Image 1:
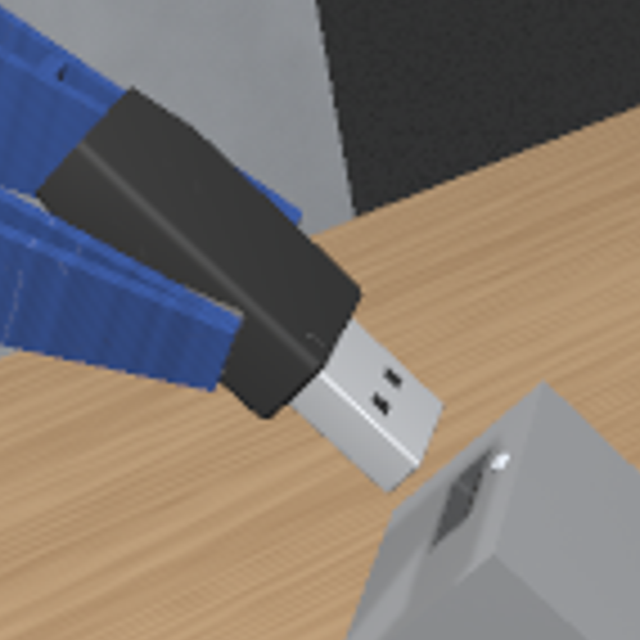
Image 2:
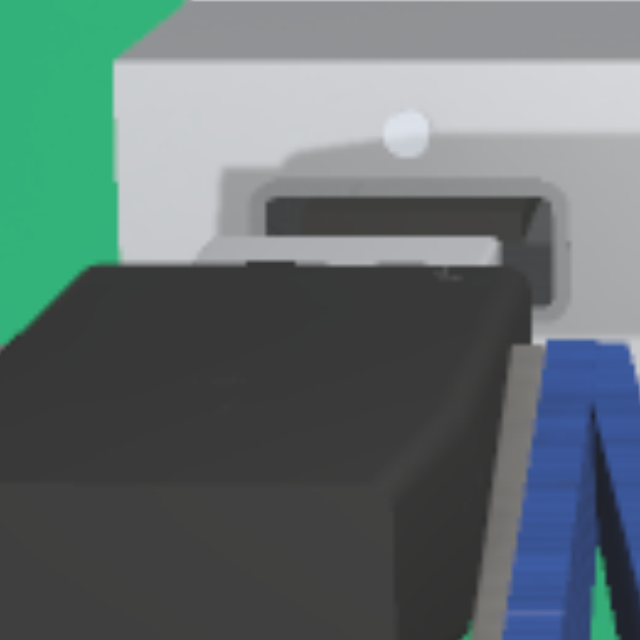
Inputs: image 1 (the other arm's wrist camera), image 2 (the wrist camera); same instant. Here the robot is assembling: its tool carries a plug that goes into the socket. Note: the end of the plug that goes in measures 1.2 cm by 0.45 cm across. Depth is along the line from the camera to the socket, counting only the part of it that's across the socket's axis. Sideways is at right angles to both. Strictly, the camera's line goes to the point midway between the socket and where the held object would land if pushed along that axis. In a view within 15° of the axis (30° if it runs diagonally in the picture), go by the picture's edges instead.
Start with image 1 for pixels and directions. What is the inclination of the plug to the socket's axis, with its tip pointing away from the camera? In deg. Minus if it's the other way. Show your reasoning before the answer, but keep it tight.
If it were straight, the plug would be seen about 78° from end-on
It's seen about 79° from end-on
Its tail end leans 79 - 78 = 1° further from the camera, so its tip points nearer to the camera
=> -1
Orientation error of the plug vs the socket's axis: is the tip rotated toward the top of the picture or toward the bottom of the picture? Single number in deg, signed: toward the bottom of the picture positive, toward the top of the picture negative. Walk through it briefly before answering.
Tip at [417, 449]
30 mm back along its center line: [157, 207]
If it were straight, that would be at [155, 209]
The difference has a component of 2.3 px toward the top of the picture
At about 11.88 px/mm, that's 2.3 / 11.88 = 0.2 mm
Its tail end leans asin(0.2 / 30) = 0° that way
=> 0
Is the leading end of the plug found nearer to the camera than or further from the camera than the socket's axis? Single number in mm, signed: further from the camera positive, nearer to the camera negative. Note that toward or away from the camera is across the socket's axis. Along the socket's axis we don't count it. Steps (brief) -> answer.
Image 1: tip at [417, 449], socket at [461, 497]
Image 2: tip at [357, 288], socket at [409, 252]
Let g be the gap along the axis, d the offset away from image 1's camera, and s the offset downward in image 1
s ≈ -0.5 mm
In image 1 it looks 5.8 mm out along the axis: 0.97 g + 0.24 d = 5.8
In image 2 it looks 2.4 mm out along the axis: 0.26 g + 0.81 d + 0.52 s = 2.4
Solving: g = 5.6 mm, d = 1.5 mm
=> 1.5
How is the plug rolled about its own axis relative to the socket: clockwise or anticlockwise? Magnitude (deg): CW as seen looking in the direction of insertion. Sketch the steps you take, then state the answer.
Across its tip, its midline runs from [400, 464] to [433, 434]
Matched to the socket, that would run from [400, 464] to [433, 434]
So it's rolled about 0°
=> 0 degrees
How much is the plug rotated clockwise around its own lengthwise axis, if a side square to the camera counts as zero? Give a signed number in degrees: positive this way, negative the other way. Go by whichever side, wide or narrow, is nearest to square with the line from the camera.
28
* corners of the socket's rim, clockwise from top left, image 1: [454, 480], [490, 449], [468, 516], [431, 548]
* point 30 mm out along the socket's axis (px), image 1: [204, 261]
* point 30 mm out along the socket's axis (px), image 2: [298, 453]
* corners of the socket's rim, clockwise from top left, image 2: [264, 197], [552, 197], [554, 307], [268, 307]
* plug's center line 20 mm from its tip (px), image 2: [268, 424]
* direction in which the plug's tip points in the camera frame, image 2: [0.01, -0.17, 0.99]
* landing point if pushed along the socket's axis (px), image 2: [375, 257]
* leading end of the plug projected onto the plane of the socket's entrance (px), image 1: [462, 491]
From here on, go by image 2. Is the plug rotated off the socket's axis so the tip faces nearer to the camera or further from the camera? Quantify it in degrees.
0 degrees
